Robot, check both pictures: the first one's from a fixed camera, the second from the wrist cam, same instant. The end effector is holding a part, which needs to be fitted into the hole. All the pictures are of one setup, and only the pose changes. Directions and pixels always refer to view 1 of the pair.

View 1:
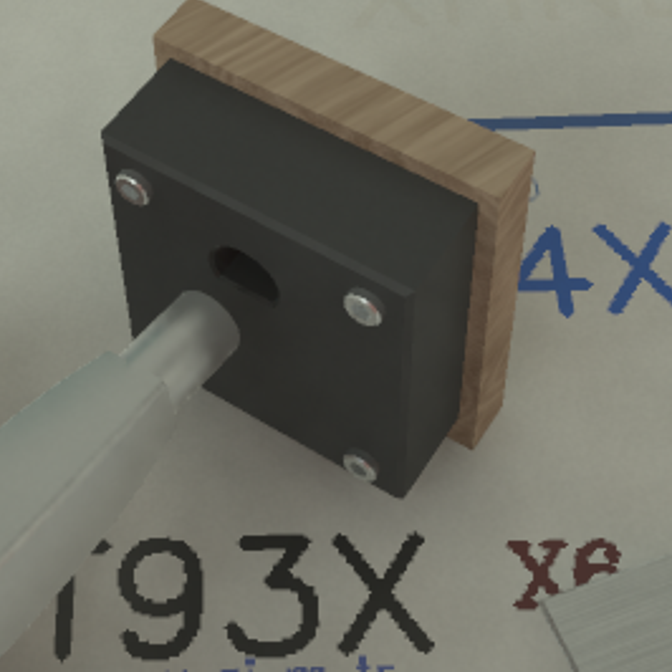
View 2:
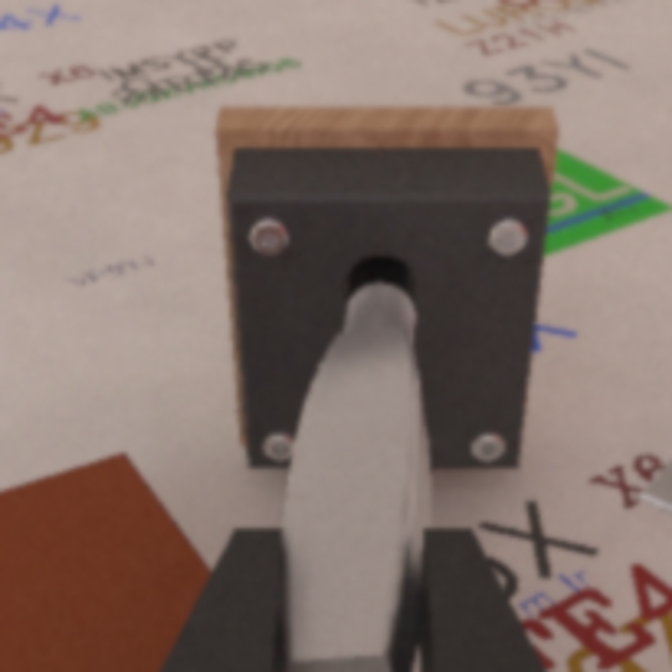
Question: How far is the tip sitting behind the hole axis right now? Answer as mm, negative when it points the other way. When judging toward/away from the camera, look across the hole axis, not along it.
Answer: 0
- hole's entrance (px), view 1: (243, 277)

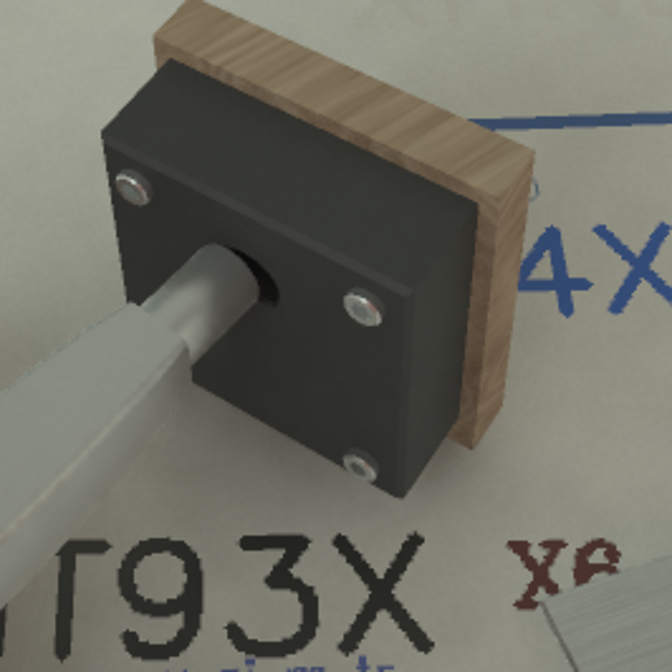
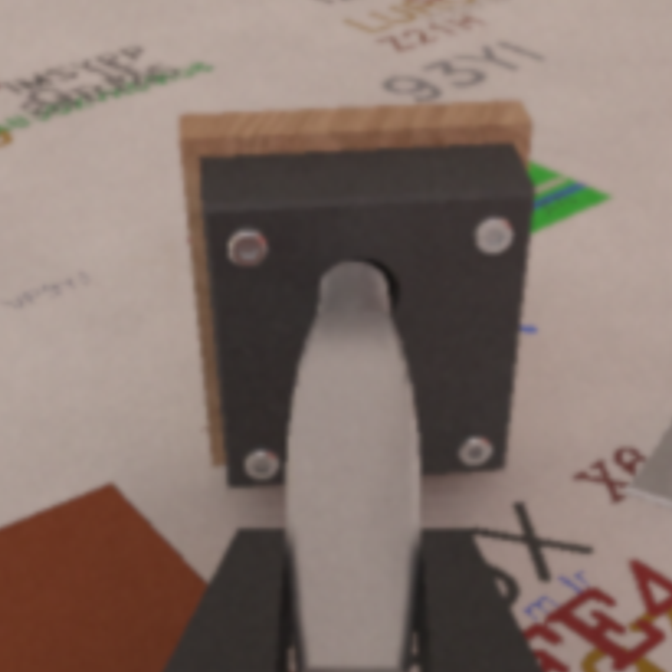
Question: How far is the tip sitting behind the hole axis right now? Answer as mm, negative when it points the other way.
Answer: 0
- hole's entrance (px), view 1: (243, 277)

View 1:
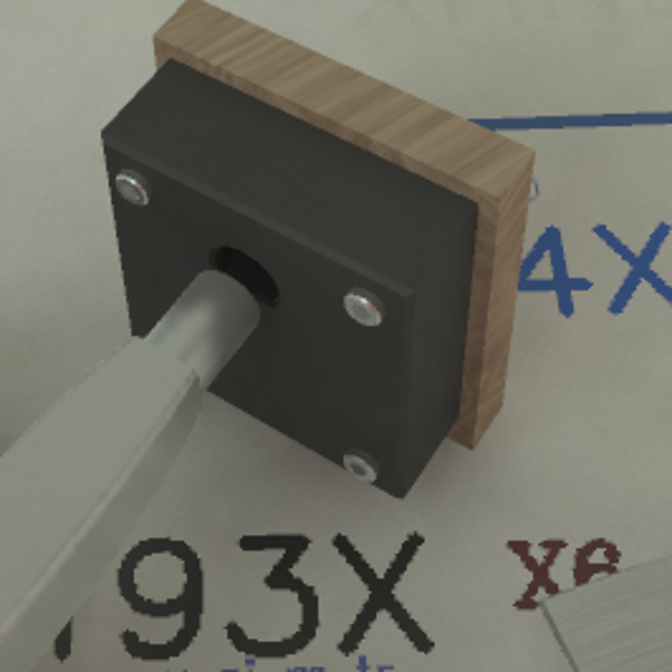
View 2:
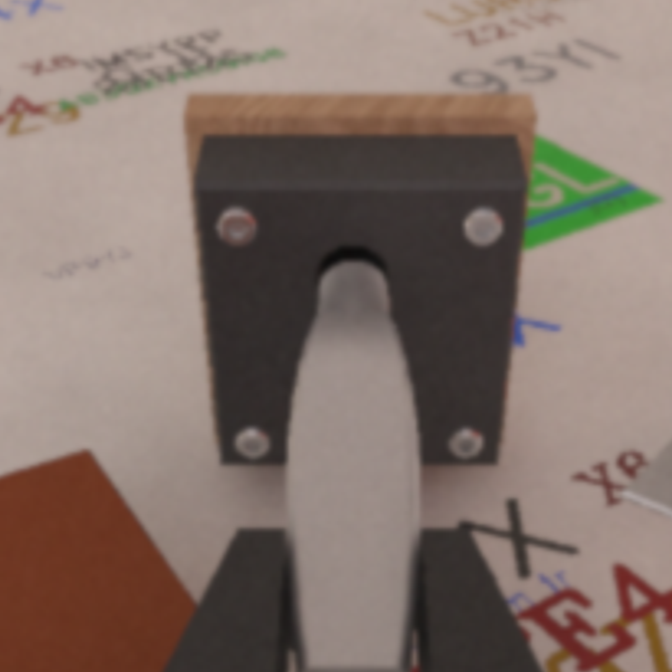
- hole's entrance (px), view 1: (243, 277)

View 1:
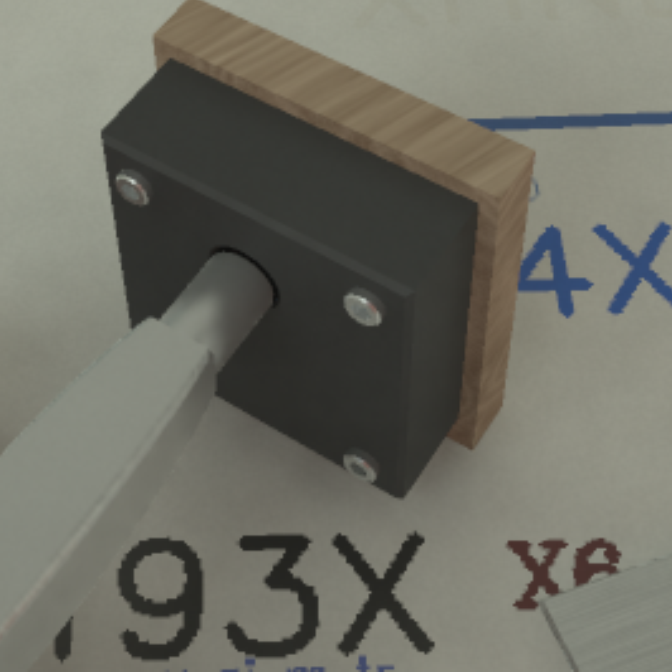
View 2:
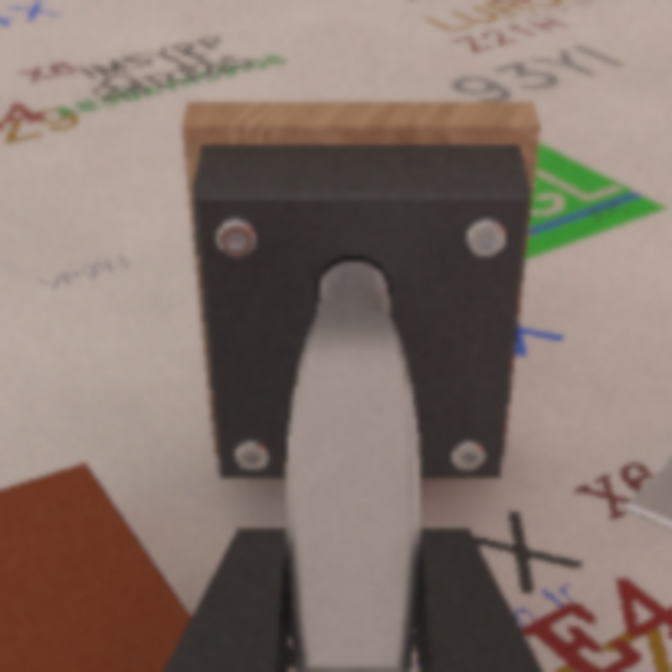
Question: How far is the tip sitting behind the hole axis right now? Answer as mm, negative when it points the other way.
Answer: 0
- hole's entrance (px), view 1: (243, 277)
